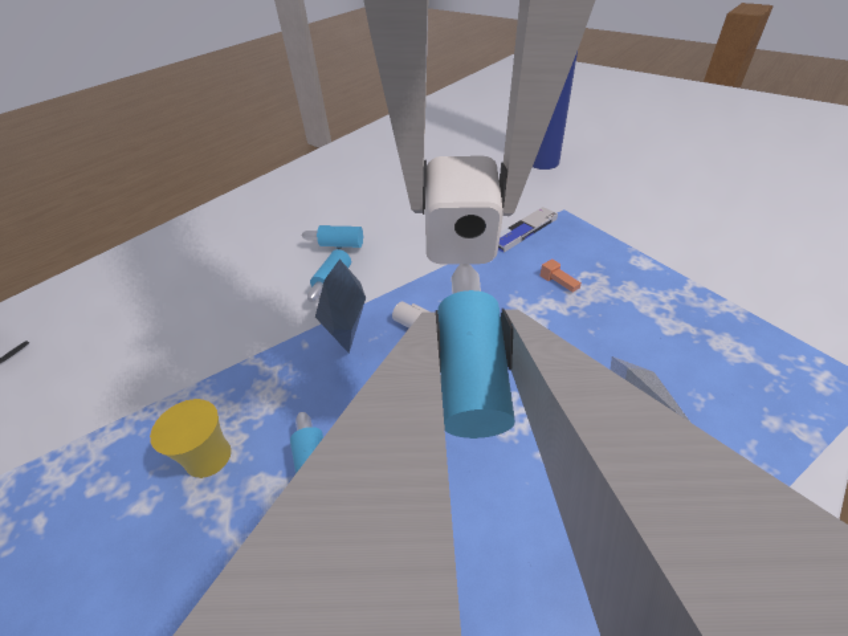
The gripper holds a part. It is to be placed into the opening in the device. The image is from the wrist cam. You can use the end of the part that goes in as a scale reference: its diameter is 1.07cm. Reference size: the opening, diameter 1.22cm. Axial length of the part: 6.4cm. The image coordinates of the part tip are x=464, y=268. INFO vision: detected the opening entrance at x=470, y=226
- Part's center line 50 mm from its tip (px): x=474, y=382
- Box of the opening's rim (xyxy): [455, 215, 485, 238]
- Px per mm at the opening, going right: 2.5
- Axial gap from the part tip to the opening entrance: 17.8 mm
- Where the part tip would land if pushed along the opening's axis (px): x=462, y=236
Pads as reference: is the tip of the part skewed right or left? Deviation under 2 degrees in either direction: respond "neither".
neither
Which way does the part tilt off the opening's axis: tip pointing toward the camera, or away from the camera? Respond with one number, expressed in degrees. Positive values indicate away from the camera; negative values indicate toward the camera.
-0.3
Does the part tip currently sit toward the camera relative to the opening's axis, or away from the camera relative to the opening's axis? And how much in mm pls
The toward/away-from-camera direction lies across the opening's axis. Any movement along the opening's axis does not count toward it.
Away, 4.7 mm
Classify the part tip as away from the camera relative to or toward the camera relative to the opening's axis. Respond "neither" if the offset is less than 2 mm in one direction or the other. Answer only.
Away
